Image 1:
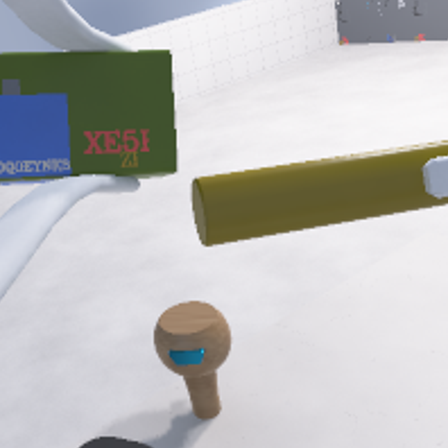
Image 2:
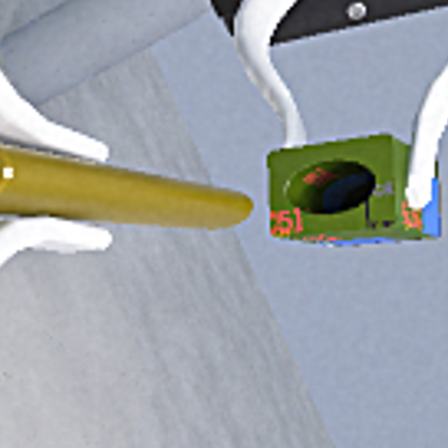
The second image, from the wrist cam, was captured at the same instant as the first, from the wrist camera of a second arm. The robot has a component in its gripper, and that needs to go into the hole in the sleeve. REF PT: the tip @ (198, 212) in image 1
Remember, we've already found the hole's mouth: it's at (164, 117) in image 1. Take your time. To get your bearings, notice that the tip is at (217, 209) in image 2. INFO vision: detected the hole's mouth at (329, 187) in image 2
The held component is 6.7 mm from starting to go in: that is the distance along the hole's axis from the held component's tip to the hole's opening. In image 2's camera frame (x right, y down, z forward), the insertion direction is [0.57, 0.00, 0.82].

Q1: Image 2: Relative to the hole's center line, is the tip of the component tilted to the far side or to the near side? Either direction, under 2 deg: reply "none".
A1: far side

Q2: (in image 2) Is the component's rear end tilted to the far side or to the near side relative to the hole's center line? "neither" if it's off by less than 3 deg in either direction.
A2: near side

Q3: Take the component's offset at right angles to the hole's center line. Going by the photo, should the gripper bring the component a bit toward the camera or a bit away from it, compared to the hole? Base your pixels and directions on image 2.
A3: A bit toward the camera, 18 mm.

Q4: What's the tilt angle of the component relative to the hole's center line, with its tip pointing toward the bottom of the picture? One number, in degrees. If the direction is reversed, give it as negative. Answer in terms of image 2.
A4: -1
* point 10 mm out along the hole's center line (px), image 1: (211, 115)
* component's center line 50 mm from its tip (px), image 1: (403, 179)
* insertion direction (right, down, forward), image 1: [-0.99, 0.05, -0.15]
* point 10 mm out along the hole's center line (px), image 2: (310, 181)
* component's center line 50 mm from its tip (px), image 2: (99, 194)
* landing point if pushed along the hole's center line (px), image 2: (231, 212)
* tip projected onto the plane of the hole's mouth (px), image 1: (167, 214)

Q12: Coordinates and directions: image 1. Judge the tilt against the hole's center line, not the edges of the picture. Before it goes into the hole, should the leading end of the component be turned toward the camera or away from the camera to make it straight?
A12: away

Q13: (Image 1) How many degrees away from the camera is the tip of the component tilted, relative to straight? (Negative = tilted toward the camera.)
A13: -3°
